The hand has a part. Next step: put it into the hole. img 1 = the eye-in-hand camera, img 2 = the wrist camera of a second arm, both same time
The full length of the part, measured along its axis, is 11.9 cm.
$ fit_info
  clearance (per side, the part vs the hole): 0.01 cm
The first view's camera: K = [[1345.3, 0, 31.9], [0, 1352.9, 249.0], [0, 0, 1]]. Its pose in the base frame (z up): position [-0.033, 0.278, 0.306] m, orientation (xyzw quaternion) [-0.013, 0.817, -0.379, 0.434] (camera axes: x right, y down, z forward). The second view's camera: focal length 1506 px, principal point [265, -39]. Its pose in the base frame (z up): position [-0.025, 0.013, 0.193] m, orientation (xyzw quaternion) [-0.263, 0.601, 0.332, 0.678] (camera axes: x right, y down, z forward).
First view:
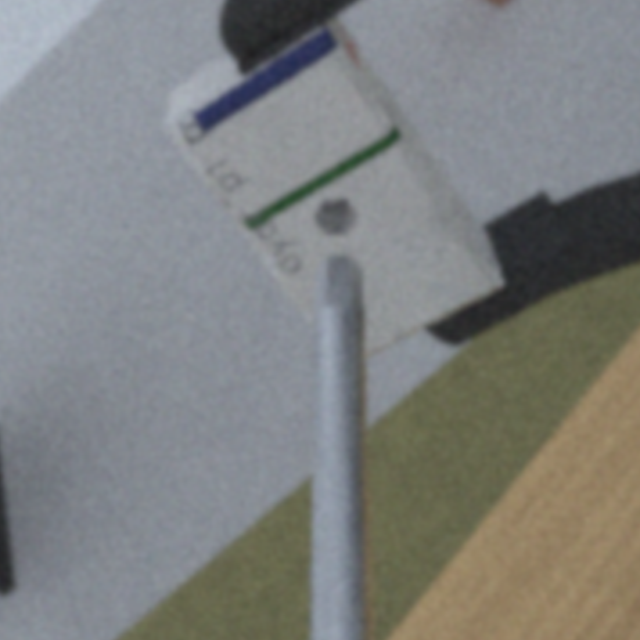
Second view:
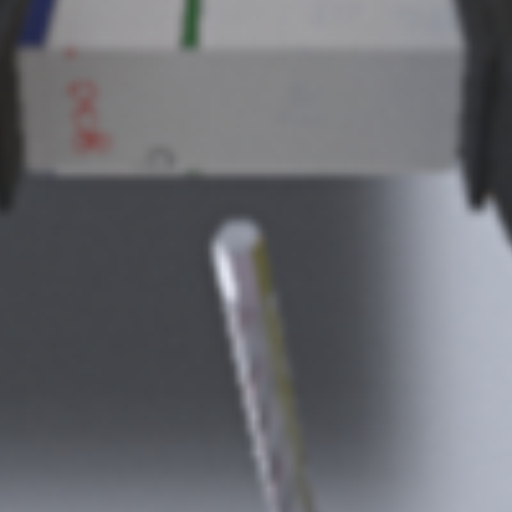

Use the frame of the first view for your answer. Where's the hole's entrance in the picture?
[336, 217]
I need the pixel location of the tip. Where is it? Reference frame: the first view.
[339, 269]
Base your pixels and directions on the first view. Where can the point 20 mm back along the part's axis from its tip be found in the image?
[340, 383]
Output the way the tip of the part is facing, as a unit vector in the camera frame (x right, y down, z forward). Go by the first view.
[0.17, -0.62, 0.76]
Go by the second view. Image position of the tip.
[237, 235]
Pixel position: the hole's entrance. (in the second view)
[246, 115]
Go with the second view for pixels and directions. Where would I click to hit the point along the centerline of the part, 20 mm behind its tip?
[260, 350]
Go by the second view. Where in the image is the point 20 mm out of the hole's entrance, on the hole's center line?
[247, 259]
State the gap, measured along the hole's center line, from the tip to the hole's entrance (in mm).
16.5
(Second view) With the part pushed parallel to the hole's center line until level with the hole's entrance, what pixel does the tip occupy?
[236, 115]
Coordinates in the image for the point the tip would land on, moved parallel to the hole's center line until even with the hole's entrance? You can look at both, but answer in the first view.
[331, 210]
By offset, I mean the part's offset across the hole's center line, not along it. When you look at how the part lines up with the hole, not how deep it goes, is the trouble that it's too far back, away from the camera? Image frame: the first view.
No
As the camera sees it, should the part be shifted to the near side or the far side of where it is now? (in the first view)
the far side
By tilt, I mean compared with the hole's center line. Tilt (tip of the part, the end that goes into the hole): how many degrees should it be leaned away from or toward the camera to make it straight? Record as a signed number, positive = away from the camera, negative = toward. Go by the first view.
11°
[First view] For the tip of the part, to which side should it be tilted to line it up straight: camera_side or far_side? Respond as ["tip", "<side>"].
["tip", "far_side"]
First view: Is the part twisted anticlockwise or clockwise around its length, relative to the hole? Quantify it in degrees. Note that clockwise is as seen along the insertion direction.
0°
